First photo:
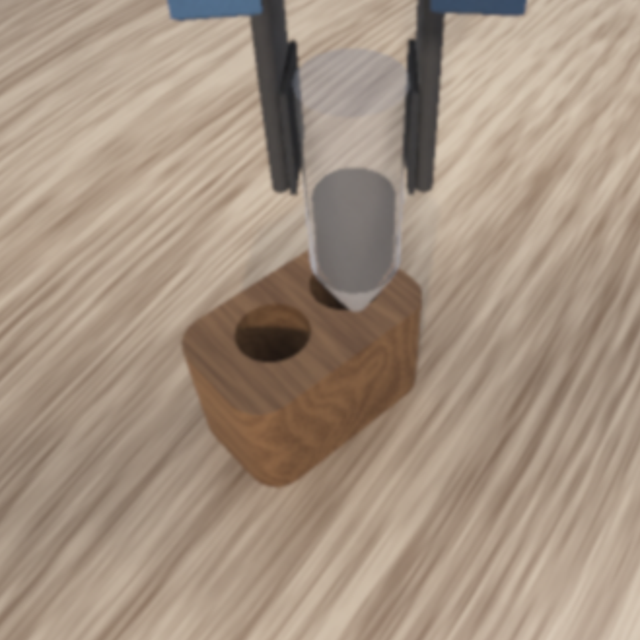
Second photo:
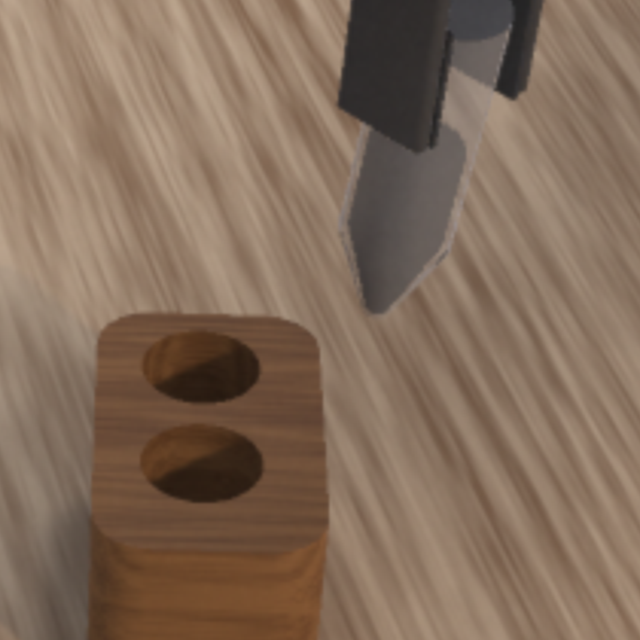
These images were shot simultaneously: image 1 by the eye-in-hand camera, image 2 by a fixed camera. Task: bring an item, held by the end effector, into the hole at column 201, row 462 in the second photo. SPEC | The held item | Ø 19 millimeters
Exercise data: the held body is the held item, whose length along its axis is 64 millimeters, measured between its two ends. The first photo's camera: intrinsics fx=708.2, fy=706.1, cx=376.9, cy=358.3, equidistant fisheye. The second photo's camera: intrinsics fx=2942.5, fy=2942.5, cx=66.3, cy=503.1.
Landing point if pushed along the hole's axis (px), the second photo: (361, 443)
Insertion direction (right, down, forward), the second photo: [-0.02, 0.76, 0.65]
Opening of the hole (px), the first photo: (272, 332)
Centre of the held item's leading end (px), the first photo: (356, 303)
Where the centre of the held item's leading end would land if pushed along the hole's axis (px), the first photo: (358, 378)
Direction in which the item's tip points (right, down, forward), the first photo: [-0.01, 0.50, 0.86]
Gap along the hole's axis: 29.4 mm
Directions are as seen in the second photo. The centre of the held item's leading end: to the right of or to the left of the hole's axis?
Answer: Right
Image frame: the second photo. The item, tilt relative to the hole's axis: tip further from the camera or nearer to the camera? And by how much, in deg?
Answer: Further, 5°
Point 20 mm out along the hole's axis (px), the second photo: (207, 372)
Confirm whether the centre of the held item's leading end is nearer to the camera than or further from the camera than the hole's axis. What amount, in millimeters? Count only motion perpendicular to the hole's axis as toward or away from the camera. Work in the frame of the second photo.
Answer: Further, 8.9 mm
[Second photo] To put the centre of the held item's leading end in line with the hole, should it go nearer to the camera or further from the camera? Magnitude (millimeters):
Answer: Nearer, 8.9 mm
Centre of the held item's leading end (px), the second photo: (375, 309)
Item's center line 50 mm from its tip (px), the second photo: (435, 75)
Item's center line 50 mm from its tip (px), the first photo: (352, 142)
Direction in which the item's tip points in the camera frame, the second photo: [-0.11, 0.69, 0.71]
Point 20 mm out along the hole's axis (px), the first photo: (264, 282)
